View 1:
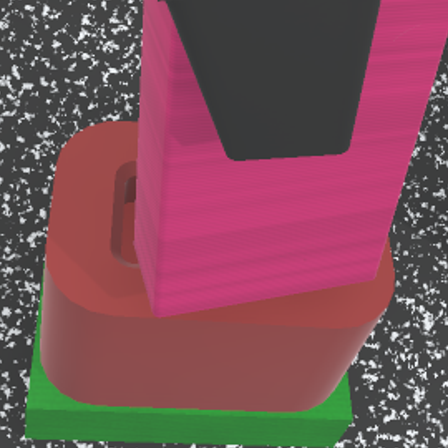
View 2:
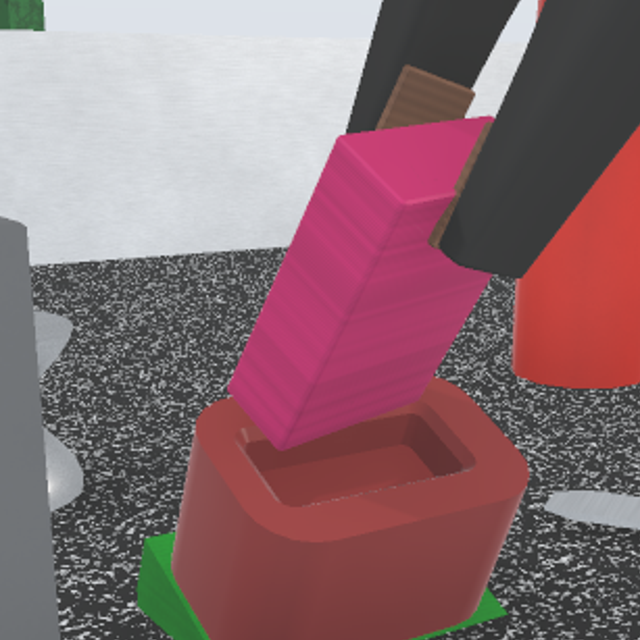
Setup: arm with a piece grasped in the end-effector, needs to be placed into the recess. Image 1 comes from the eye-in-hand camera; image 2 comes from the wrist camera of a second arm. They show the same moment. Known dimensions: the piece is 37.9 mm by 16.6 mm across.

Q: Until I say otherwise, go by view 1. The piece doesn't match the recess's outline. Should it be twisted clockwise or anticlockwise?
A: clockwise

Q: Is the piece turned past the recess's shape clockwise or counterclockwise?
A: counterclockwise

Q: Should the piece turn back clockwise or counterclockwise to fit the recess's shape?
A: clockwise

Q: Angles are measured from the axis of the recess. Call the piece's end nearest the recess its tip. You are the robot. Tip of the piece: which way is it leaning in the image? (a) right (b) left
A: a

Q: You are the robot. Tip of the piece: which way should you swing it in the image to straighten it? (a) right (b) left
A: b

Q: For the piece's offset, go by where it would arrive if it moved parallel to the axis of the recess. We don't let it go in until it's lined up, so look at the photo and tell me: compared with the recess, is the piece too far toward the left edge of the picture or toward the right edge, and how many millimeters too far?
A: Toward the right edge, 5.3 mm

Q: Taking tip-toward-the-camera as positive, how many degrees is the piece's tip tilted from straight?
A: 8 degrees

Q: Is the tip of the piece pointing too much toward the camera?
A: Yes

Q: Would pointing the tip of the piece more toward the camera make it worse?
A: Yes

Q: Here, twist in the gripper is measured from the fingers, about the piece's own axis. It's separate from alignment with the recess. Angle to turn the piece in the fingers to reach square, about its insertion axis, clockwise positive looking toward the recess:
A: +14°

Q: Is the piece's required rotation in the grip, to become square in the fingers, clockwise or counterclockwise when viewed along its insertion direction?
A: Clockwise

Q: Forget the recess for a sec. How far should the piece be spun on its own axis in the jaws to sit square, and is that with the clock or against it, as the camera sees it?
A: 14 degrees with the clock

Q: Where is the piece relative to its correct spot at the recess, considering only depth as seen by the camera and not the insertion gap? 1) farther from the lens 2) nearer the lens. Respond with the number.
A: 2

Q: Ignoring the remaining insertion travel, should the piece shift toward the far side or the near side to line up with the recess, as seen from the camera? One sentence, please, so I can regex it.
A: It should shift toward the far side.

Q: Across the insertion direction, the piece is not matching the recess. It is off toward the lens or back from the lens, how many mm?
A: Toward the lens, 10.2 mm.
